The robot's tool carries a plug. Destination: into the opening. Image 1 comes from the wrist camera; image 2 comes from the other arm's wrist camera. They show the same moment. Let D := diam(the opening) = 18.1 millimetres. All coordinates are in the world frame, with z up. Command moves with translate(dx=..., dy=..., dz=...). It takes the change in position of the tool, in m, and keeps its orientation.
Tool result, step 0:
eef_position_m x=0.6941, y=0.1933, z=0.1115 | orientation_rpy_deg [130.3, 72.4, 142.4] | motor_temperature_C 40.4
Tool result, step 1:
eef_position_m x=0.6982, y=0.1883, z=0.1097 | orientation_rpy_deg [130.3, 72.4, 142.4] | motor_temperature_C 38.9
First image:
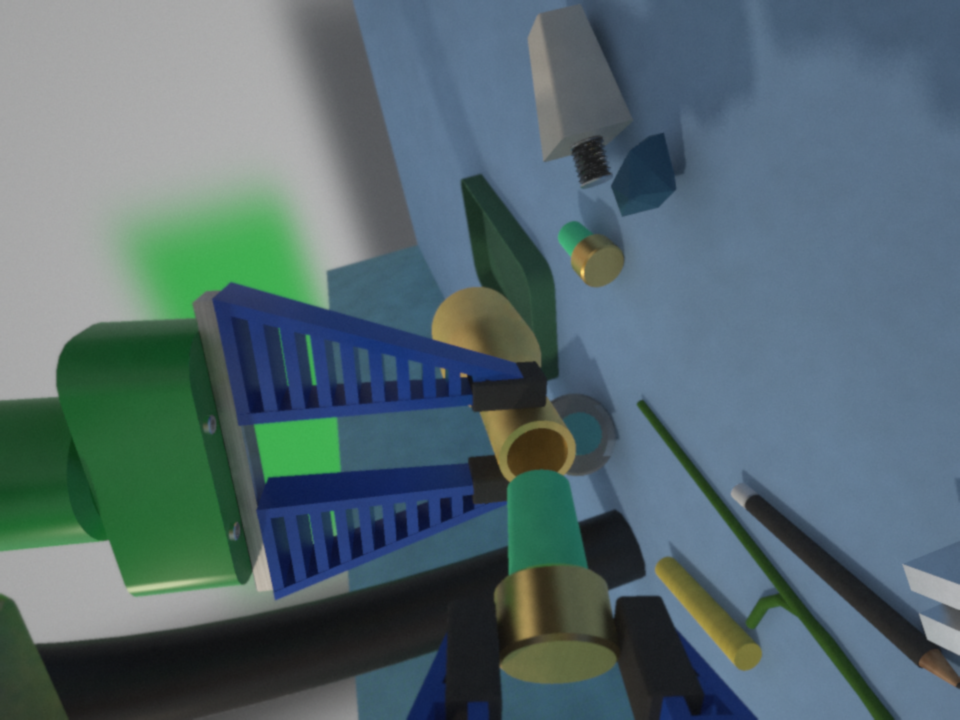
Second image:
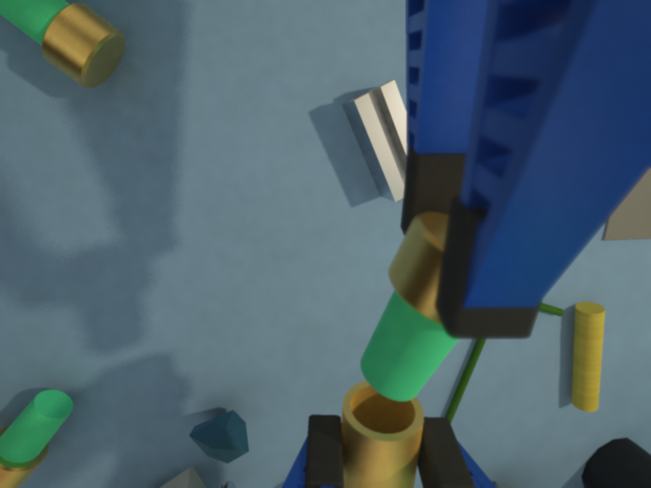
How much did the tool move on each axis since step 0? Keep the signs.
x=0.0041, y=-0.0050, z=-0.0018
